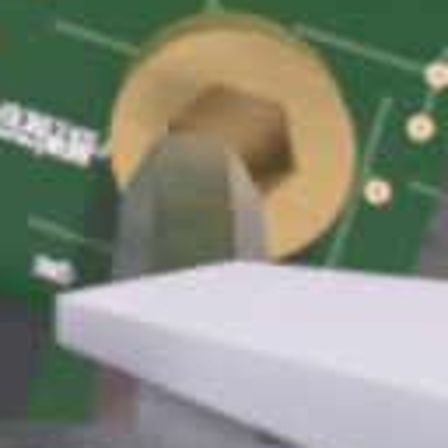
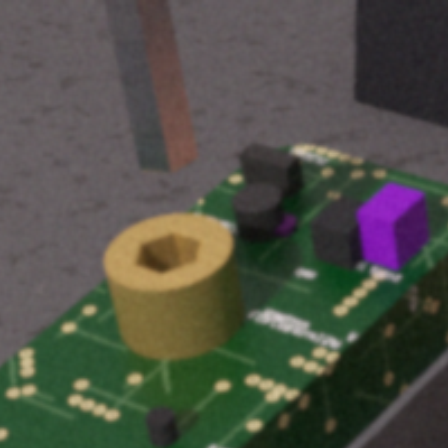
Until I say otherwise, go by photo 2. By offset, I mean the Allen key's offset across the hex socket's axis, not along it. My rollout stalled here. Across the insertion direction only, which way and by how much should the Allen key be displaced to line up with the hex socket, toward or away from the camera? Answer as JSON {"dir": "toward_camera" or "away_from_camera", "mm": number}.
{"dir": "away_from_camera", "mm": 1}
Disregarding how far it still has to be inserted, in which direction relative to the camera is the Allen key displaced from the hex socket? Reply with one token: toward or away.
toward
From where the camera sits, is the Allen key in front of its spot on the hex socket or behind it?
in front
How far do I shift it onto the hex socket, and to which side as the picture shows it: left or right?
3 mm to the left
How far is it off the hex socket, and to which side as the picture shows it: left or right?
3 mm to the right
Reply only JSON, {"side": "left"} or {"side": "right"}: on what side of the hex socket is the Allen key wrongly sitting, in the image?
{"side": "right"}
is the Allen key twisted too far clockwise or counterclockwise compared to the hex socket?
counterclockwise
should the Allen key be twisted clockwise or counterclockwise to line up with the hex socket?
clockwise
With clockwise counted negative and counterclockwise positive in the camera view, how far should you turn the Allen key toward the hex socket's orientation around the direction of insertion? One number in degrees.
-16.4°
